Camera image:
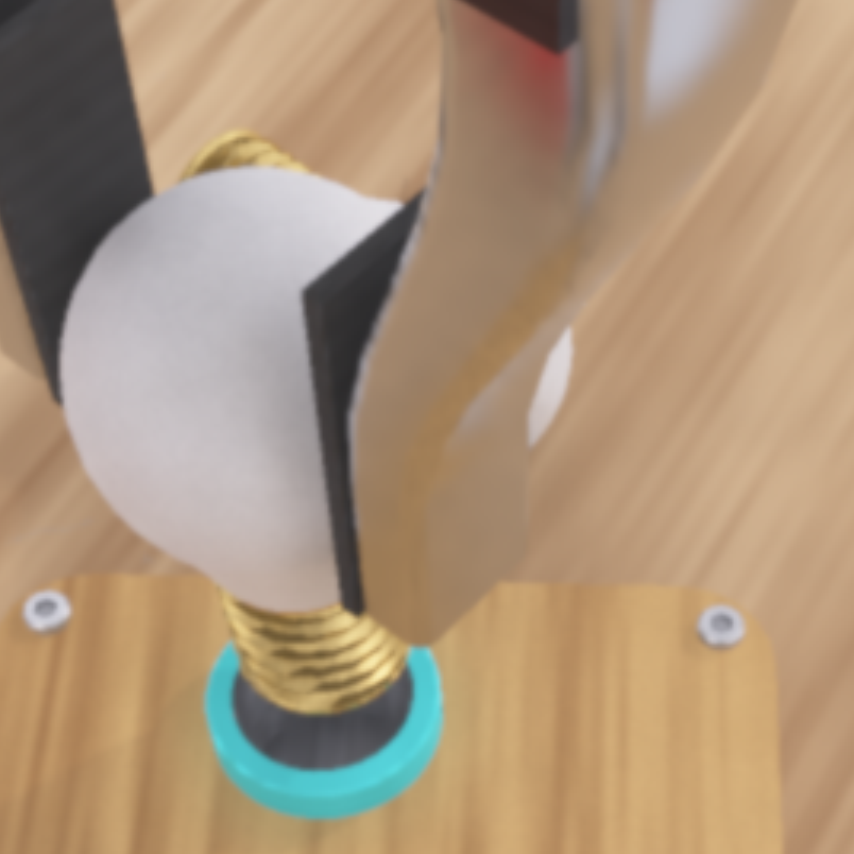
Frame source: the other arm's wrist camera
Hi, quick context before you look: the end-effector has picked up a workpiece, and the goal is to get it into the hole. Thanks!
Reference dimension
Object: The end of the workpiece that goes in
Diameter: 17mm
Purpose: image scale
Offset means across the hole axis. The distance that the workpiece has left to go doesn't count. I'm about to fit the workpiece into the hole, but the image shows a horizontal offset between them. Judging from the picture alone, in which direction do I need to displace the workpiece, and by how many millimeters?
Left, 1.1 mm.
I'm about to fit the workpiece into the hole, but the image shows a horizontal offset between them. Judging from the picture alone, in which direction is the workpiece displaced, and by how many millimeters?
Right, 1.1 mm.
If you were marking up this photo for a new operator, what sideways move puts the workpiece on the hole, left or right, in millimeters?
Left, 1.1 mm
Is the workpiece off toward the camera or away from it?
away
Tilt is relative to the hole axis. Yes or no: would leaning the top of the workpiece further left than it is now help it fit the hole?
no
